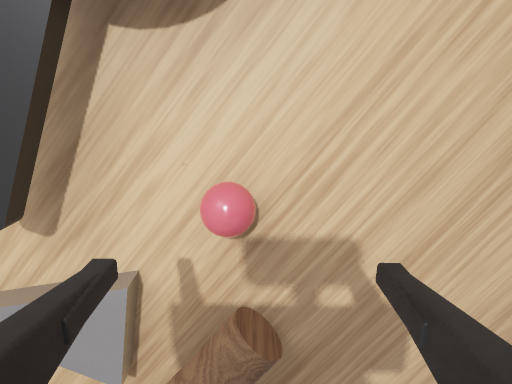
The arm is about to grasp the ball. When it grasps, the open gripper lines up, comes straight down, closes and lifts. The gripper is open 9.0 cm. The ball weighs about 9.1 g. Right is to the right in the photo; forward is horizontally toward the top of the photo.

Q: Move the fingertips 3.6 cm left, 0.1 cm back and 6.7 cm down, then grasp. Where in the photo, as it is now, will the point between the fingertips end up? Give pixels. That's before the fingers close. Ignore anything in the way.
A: (183, 210)

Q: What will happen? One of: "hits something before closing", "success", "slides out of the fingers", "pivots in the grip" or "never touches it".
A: success
